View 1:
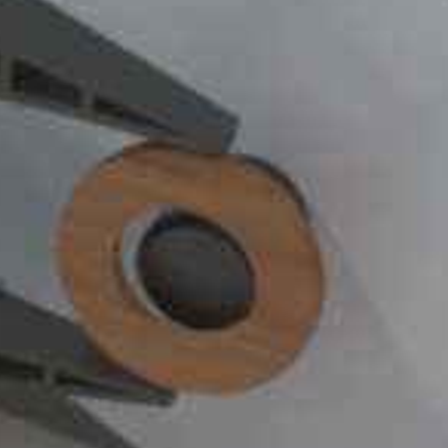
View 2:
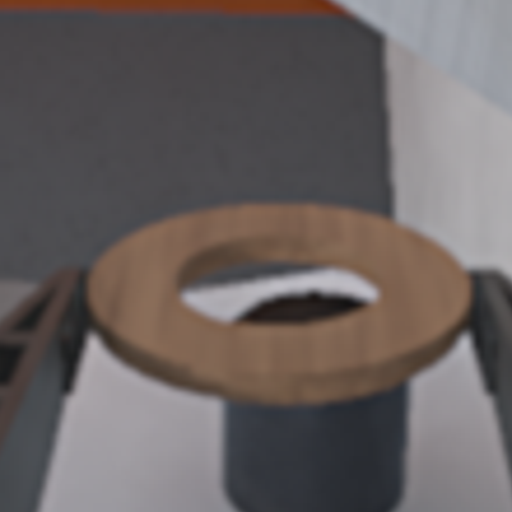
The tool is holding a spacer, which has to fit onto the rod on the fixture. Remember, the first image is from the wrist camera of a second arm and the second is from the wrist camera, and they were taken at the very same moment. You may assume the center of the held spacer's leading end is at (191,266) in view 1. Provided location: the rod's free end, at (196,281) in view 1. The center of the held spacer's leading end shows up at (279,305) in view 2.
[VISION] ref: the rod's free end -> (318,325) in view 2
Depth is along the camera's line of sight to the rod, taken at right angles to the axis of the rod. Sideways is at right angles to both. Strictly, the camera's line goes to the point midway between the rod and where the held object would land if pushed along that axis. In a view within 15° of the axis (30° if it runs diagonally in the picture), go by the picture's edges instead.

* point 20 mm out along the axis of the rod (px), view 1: (152,342)
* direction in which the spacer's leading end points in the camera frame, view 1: [0.48, -0.62, 0.63]
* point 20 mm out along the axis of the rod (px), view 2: (323,184)
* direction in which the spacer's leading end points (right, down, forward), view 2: [0.00, 0.94, 0.34]
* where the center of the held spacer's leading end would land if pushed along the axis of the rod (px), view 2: (278,326)
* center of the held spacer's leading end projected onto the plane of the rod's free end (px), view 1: (198,256)

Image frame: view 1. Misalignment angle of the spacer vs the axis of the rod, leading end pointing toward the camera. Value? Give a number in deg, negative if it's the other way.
-1

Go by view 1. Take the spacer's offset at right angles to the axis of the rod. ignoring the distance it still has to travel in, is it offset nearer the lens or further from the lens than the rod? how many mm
nearer the lens, 4.8 mm

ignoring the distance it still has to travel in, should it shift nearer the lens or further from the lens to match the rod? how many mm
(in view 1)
further from the lens, 4.8 mm
